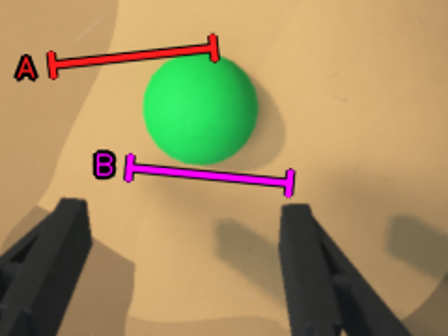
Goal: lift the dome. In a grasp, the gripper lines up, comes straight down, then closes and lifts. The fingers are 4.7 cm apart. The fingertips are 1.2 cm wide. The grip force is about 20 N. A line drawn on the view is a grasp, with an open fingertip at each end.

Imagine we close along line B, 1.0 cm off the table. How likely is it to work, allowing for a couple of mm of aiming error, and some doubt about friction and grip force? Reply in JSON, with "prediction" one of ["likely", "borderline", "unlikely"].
{"prediction": "unlikely"}
